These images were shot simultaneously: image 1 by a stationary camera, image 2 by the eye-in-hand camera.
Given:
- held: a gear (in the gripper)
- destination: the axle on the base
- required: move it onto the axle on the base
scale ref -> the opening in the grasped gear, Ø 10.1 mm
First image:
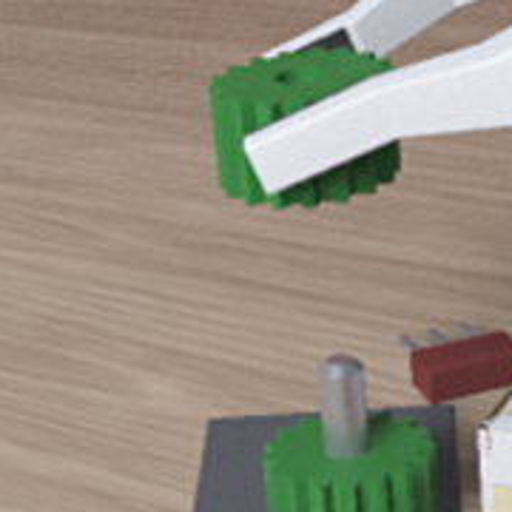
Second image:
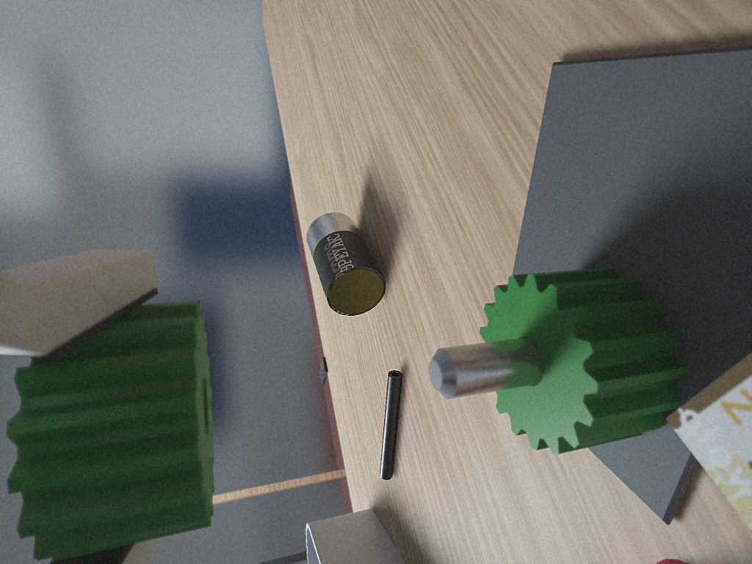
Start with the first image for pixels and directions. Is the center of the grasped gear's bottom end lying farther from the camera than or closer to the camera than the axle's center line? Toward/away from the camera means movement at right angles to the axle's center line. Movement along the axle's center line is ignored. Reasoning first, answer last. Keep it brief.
The first image: leading end at (309, 176), axle at (339, 359)
The second image: leading end at (205, 406), axle at (435, 374)
Let g be the gap along the axis, d the offset away from the first image's camera, and s the offset to the right in the first image
s ≈ -2.7 mm
In the first image it looks 36.6 mm out along the axis: 0.9 g + 0.43 d = 36.6
In the second image it looks -0.3 mm across the axis (down is positive): -0.83 d + 0.56 s = -0.3
Solving: g = 41.4 mm, d = -1.5 mm
Final answer: closer
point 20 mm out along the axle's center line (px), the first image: (331, 270)
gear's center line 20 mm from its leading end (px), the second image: (68, 426)
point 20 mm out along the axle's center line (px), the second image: (332, 389)
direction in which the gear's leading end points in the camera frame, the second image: [0.95, -0.07, 0.30]
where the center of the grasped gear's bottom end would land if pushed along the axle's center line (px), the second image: (428, 373)
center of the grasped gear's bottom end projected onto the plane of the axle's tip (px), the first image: (326, 363)
